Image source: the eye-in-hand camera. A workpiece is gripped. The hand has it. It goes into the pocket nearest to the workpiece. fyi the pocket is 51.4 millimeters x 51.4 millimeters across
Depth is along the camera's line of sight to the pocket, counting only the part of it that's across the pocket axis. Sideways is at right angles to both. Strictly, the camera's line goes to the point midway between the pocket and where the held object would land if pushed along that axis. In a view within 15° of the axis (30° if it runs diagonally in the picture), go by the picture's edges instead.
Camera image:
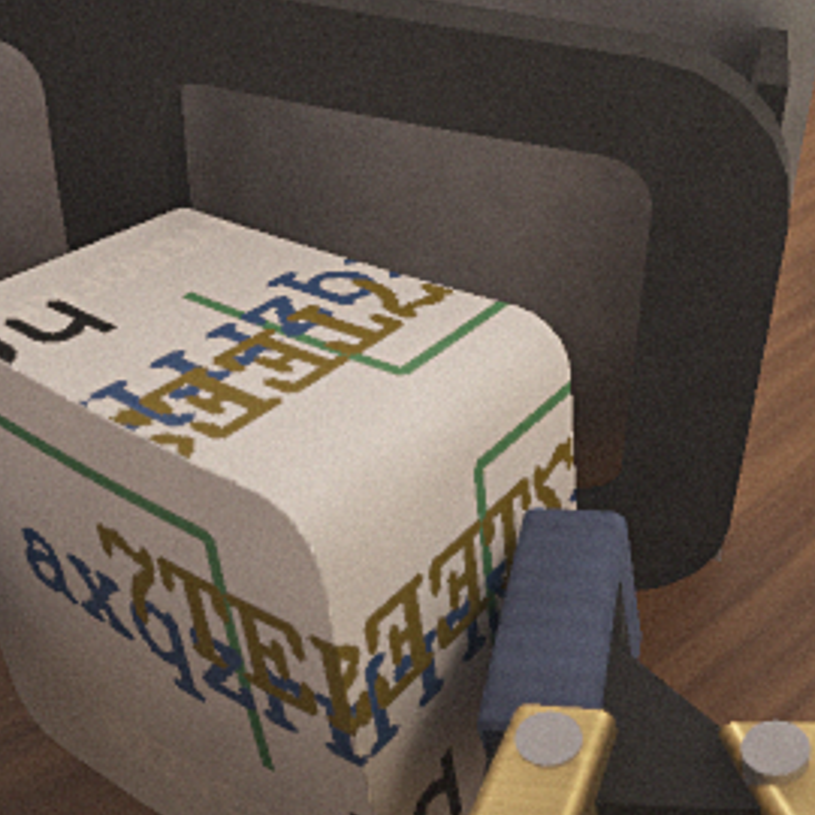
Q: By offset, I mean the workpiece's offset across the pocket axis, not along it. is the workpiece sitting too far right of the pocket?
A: yes
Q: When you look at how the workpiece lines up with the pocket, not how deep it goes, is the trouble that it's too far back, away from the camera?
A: Yes
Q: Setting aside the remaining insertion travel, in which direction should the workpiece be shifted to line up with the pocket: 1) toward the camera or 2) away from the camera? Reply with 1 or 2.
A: 1
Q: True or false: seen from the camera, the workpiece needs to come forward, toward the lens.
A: True
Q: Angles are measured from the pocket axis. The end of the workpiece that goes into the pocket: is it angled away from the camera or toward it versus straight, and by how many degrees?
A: Away from the camera, 2°
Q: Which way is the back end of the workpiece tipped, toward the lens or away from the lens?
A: Toward the lens
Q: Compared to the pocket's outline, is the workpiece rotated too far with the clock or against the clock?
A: against
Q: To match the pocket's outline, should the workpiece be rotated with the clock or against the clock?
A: with
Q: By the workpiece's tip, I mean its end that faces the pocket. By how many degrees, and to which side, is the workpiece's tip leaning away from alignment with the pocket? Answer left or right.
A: 24 degrees, right
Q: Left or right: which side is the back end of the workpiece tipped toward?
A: Left
